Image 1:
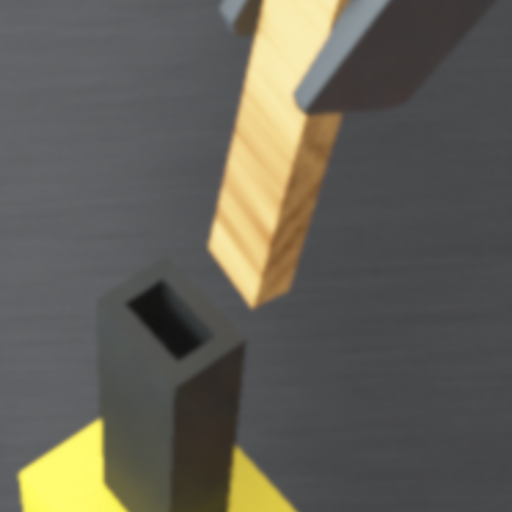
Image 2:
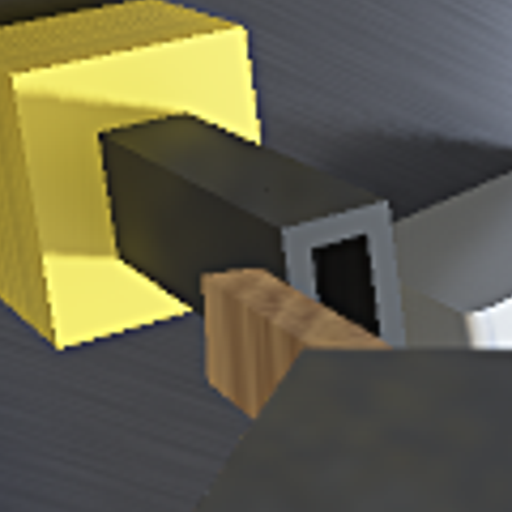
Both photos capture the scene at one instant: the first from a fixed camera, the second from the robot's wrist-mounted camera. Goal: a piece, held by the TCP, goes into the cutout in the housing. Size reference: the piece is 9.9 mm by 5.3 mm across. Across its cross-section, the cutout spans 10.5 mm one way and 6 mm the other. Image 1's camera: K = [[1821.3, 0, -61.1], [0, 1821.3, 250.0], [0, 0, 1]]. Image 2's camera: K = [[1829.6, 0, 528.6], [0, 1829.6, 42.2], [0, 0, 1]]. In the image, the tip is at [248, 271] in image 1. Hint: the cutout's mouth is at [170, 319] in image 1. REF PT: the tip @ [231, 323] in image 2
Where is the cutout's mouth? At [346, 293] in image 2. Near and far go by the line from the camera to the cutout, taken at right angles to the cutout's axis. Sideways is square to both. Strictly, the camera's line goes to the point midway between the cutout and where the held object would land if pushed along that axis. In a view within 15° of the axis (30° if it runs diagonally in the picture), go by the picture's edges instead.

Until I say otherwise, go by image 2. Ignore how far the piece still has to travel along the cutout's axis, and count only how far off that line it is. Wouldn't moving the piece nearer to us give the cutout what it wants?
No

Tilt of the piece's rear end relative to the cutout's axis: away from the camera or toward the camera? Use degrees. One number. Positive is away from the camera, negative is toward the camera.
-4.9

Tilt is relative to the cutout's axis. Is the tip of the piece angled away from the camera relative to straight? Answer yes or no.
yes

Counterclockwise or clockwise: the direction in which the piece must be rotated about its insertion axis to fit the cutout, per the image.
counterclockwise

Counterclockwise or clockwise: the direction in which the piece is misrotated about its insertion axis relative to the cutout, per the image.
clockwise
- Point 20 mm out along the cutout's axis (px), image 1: [173, 230]
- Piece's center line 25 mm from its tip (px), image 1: [278, 154]
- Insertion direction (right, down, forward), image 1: [0.09, 0.54, 0.84]
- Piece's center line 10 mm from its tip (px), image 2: [268, 349]
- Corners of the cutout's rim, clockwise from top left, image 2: [310, 248], [367, 232], [380, 336], [324, 354]
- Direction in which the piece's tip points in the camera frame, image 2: [-0.46, -0.09, 0.88]
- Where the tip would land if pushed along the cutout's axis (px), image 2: [229, 321]
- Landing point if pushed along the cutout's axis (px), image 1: [247, 273]
